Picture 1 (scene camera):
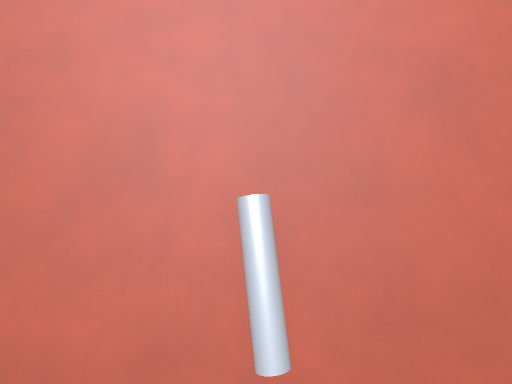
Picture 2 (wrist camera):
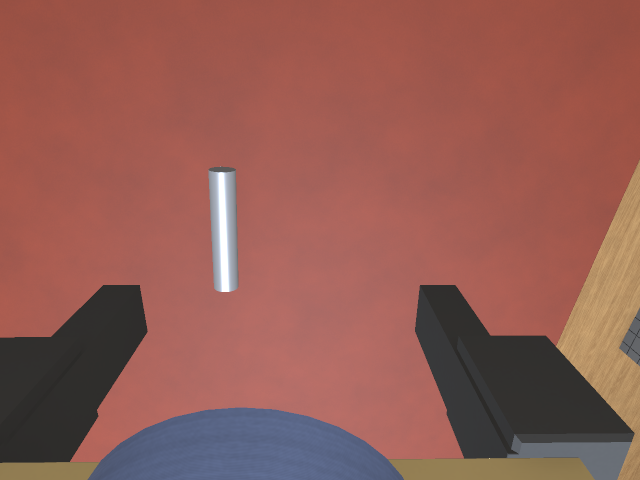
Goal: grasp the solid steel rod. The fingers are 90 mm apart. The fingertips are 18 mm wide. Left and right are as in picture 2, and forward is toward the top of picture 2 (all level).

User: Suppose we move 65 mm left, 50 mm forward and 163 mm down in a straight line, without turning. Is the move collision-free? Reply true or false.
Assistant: true
